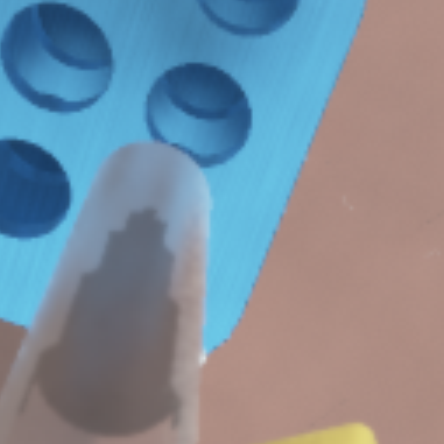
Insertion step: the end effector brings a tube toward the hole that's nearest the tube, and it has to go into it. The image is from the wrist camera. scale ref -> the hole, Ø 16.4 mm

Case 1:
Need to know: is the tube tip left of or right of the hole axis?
left
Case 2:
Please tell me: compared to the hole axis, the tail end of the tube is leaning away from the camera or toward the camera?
toward
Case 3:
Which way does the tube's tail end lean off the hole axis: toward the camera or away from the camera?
toward
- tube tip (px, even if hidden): [152, 197]
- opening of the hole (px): [198, 116]
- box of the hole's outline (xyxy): [145, 62, 251, 167]
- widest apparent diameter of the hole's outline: 110 px
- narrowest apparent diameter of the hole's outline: 101 px
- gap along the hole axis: 3.91 cm
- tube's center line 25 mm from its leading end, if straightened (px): [133, 269]
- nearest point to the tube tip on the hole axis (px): [182, 197]
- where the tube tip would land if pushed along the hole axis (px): [173, 116]
